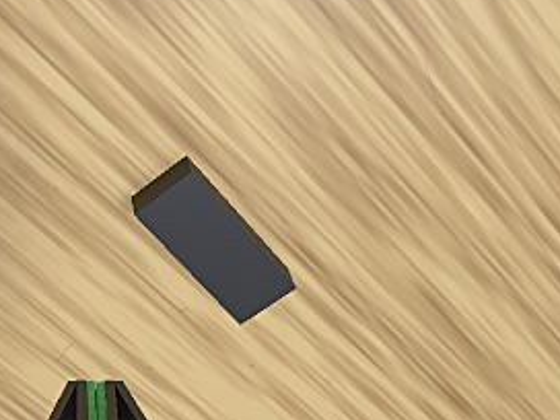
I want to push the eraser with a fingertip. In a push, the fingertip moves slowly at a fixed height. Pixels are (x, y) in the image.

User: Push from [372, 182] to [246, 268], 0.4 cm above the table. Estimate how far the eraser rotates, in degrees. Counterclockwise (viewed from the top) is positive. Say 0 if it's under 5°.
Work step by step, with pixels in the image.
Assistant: In the image, it goes mostly left.
The center of mass is at [214, 242].
The push's line passes below the center of mass.
Pushing left, below the center of mass, turns it clockwise.
Answer: -29
